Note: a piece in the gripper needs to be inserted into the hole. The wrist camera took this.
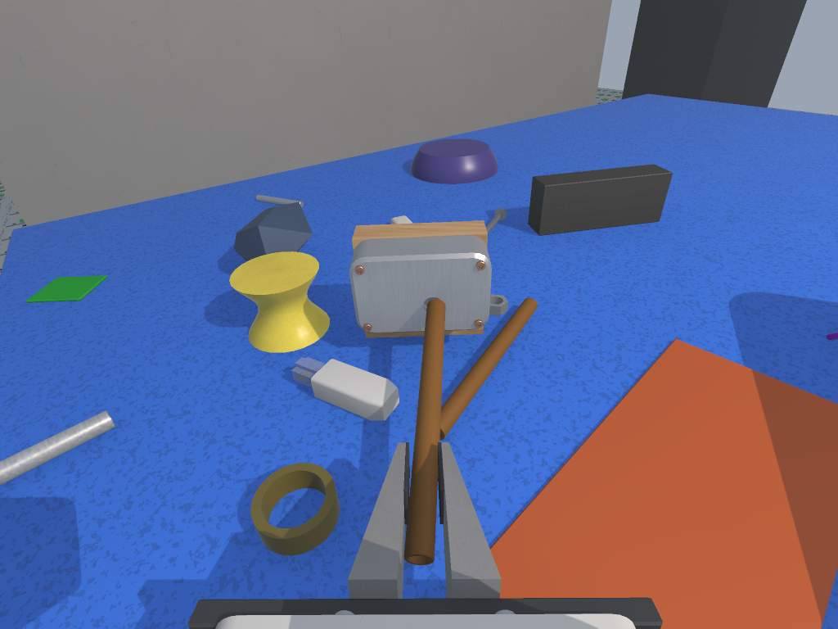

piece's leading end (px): [436, 306]
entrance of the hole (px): [433, 305]
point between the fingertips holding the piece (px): [423, 458]
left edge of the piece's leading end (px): [426, 306]
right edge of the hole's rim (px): [442, 304]
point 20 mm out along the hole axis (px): [434, 329]
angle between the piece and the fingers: 20°
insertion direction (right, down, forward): [0.00, -0.57, 0.82]
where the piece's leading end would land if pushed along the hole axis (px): [436, 302]
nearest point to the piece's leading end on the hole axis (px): [433, 308]
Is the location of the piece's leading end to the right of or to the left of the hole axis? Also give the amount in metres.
0.0015 m right
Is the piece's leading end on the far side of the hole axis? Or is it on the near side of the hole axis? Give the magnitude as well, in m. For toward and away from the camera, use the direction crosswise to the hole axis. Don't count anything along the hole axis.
0.0014 m to the near side
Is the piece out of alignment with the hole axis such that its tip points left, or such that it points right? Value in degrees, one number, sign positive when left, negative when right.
-4
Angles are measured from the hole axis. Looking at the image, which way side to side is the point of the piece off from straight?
Right
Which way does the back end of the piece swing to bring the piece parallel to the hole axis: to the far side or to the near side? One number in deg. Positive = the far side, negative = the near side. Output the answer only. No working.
-7
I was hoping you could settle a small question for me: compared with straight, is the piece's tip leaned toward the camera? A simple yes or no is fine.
Yes
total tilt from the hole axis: 9°
